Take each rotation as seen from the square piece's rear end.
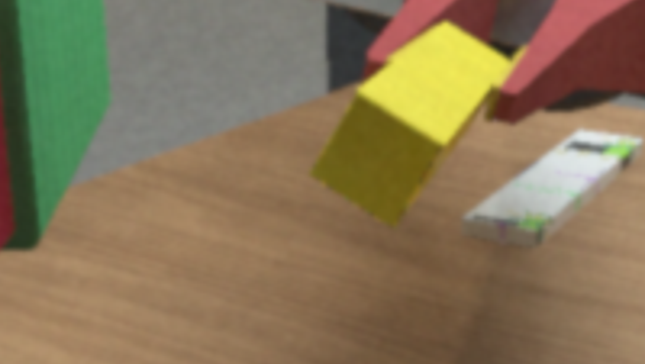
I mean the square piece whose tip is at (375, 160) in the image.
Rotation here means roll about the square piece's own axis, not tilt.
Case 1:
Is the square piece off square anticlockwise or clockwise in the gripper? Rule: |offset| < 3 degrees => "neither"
Anticlockwise
